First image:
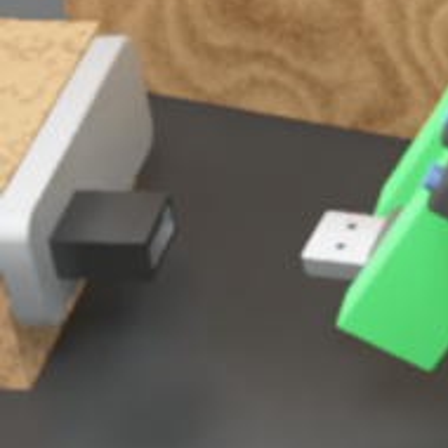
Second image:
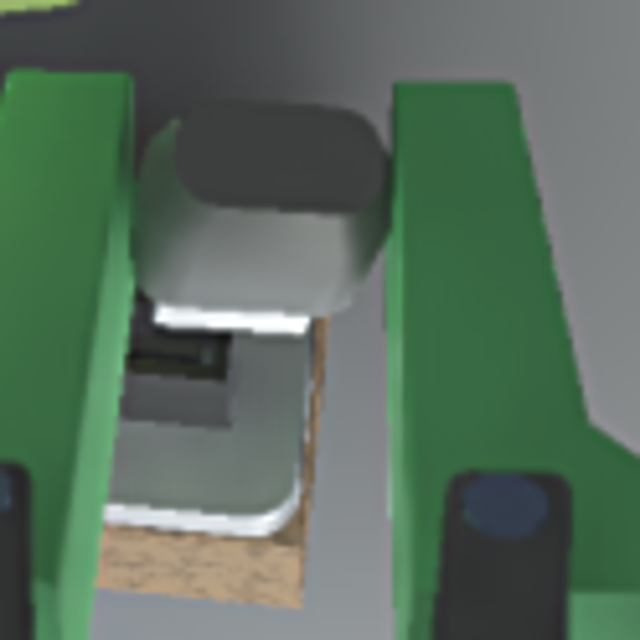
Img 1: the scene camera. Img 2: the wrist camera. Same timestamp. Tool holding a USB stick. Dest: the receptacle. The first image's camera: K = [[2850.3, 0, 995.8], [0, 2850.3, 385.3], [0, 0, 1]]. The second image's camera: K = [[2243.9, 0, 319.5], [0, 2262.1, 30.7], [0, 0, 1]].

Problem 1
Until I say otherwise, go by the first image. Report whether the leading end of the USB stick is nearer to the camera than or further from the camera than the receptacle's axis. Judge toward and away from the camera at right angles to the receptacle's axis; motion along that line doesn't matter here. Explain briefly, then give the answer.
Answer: The first image: tip at x=316, y=243, receptacle at x=161, y=236
The second image: tip at x=230, y=301, receptacle at x=148, y=332
Let g be the gap along the axis, d the offset away from the first image's camera, and s the offset downward in the first image
s ≈ 0.4 mm
In the first image it looks 25.4 mm out along the axis: 0.95 g + 0.32 d = 25.4
In the second image it looks 1.0 mm out along the axis: 0.31 g + 0.77 d + 0.56 s = 1.0
Solving: g = 30.5 mm, d = -11.3 mm
=> Nearer
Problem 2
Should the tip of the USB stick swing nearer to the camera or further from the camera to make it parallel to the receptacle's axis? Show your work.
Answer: If it were straight, the USB stick would be seen about 74° from end-on
It's seen about 68° from end-on
Its rear end leans 74 - 68 = 6° nearer to the camera, so its tip points further from the camera
=> Nearer
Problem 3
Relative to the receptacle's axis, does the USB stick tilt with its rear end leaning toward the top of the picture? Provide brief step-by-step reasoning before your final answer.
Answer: Tip at x=316, y=243
10 mm back along its center line: x=372, y=249
If it were straight, that would be at x=374, y=244
The difference has a component of 4.9 px toward the bottom of the picture
At about 5.89 px/mm, that's 4.9 / 5.89 = 0.8 mm
Its rear end leans asin(0.8 / 10) = 5° that way, so its tip points toward the top of the picture
=> No
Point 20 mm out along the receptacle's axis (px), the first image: x=274, y=239
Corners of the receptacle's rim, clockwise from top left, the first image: x=168, y=203, x=174, y=228, x=153, y=270, x=147, y=245
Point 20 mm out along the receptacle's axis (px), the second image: x=134, y=261
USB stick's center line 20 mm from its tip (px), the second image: x=259, y=216
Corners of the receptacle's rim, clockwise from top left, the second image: x=85, y=298, x=219, y=311, x=213, y=366, x=77, y=352
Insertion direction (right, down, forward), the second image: [-0.01, 0.42, 0.91]
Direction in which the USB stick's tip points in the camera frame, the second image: [-0.14, 0.41, 0.90]
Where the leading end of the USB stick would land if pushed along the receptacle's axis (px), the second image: x=240, y=406
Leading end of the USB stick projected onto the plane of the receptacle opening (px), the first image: x=139, y=238
